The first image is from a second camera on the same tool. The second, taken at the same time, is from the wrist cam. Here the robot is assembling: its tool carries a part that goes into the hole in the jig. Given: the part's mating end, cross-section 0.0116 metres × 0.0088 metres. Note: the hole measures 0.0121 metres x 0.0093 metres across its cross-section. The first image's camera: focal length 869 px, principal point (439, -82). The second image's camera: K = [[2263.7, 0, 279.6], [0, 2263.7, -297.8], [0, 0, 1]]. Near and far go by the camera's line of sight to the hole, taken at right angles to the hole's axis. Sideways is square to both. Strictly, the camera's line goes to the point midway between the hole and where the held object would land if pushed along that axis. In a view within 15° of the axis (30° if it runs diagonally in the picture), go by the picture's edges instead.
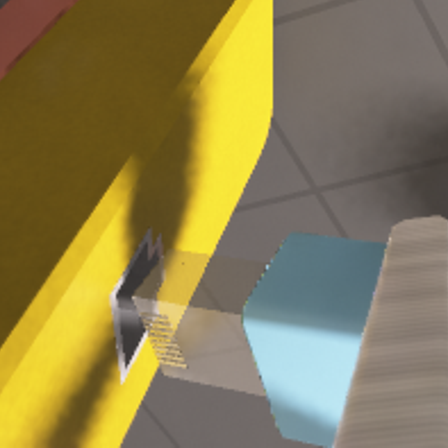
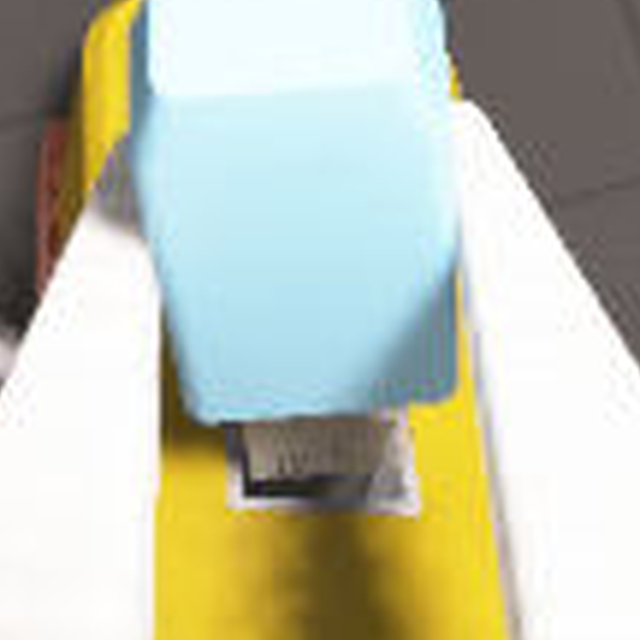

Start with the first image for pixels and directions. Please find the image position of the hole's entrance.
(135, 305)

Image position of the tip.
(164, 311)

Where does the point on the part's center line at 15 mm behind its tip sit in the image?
(285, 332)

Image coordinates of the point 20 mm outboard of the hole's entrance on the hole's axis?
(314, 339)

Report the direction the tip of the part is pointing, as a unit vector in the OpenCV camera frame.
[-0.94, 0.01, 0.35]

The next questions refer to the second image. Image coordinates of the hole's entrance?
(320, 456)

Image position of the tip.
(329, 431)

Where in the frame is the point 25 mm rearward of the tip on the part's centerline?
(309, 267)

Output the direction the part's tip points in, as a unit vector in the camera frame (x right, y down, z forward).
[0.07, 0.66, 0.74]

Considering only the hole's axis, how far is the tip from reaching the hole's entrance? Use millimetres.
3 mm

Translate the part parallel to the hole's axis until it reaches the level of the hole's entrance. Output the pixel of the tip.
(321, 457)

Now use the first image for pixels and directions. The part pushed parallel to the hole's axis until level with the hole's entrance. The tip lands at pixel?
(135, 305)

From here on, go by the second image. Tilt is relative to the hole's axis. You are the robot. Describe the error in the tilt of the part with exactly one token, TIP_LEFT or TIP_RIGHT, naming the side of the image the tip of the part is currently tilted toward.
TIP_RIGHT

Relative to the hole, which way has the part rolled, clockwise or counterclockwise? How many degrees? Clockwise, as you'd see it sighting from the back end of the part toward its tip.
1° clockwise

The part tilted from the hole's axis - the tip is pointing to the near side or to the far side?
far side

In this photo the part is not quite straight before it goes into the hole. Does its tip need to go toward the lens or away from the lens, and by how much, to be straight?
Toward the lens, 14°

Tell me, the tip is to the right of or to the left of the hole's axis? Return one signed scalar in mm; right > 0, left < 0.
0

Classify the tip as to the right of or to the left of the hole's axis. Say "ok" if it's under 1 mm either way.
ok
